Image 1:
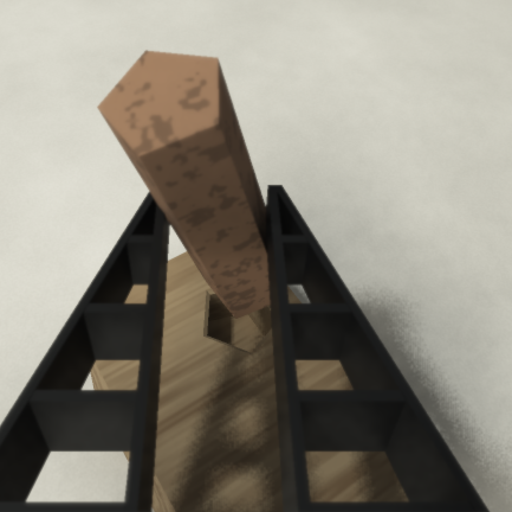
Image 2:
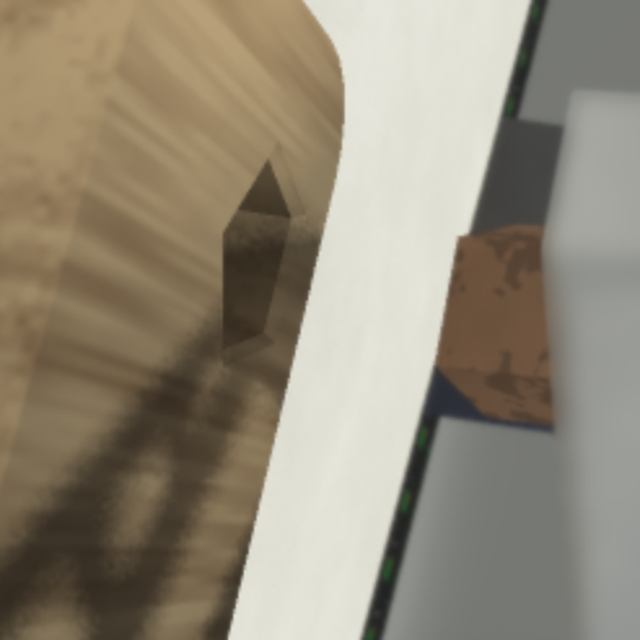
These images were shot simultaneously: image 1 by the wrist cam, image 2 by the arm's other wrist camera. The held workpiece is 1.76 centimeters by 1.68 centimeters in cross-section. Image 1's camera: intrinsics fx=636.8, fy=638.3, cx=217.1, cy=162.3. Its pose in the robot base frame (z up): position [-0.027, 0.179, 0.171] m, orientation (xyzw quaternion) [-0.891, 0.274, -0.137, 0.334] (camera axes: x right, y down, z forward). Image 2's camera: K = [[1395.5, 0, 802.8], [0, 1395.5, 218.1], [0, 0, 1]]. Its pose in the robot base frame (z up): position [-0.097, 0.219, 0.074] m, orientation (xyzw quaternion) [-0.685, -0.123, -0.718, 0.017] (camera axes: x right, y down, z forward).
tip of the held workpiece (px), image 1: (247, 278)
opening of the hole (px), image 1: (240, 315)
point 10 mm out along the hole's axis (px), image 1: (243, 293)
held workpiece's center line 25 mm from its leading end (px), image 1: (224, 229)
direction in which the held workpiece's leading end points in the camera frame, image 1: [0.21, 0.52, 0.83]
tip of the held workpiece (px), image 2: (488, 314)
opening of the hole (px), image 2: (263, 259)
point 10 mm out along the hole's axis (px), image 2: (375, 276)
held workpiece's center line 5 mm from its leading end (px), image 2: (539, 319)
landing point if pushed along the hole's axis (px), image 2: (252, 278)
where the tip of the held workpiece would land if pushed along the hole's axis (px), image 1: (239, 324)
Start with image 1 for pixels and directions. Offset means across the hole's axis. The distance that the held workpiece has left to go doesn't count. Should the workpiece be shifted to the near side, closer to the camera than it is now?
No
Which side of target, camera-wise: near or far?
Near.
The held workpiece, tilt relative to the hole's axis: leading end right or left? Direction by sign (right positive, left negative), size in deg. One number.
13
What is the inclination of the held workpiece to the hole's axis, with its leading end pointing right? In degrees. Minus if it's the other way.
13
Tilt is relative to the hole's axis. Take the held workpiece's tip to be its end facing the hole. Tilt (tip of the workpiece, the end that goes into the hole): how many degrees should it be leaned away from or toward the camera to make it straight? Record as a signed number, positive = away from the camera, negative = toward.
-13°
